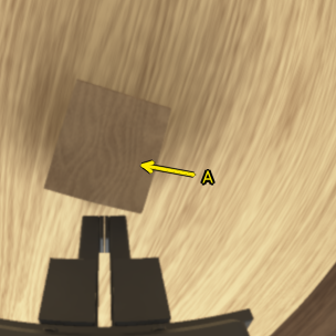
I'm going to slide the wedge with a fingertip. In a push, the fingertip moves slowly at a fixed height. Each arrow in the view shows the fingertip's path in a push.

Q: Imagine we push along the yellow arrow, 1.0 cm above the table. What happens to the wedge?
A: It slides along with almost no turn.
